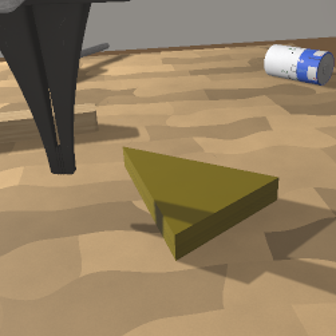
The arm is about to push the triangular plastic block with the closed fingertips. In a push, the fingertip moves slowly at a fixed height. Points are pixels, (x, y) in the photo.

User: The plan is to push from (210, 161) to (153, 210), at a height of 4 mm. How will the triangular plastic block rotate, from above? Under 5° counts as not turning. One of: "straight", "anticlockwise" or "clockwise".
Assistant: anticlockwise
